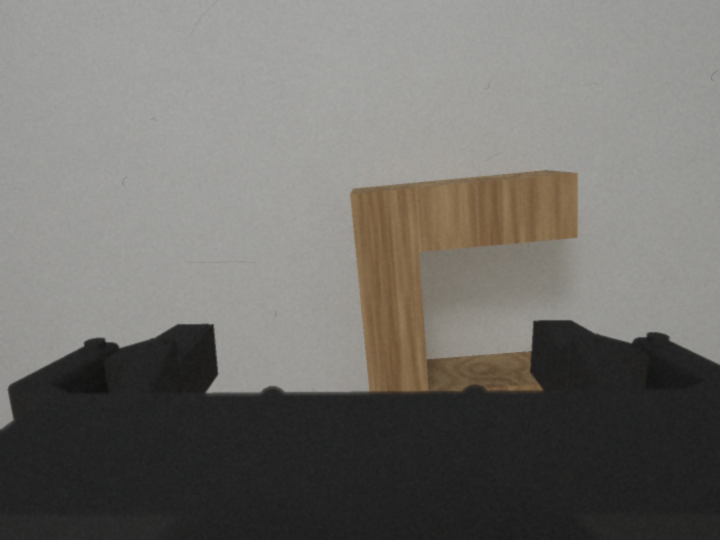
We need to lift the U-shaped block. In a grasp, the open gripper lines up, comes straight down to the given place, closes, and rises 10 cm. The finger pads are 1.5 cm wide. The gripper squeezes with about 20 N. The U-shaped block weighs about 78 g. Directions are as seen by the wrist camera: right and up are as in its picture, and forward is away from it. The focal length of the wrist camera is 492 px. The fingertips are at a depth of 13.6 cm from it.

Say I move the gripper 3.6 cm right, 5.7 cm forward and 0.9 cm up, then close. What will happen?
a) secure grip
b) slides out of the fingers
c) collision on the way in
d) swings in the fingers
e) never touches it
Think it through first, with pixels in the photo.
Open fingertips: (350, 302) and (573, 300)
Their height above the table: 1.0 cm
Way in: clear.
The fingers overlap it by 2.0 cm from their tips.
Width at the pads: 2.1 cm
Once gripped, the pads press on it head-on.
Weight: about 78 g
Center of mass: (443, 309), 2.0 cm horizontally from the middle of where it's gripped
The pads can hold that.
Answer: a

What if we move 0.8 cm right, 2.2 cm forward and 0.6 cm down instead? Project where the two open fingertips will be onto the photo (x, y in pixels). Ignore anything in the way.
(262, 357) and (532, 355)

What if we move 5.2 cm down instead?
(216, 534) and (531, 534)

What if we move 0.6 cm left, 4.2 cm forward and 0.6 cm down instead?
(234, 347) and (473, 345)

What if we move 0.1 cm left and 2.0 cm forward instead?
(232, 340) and (507, 337)
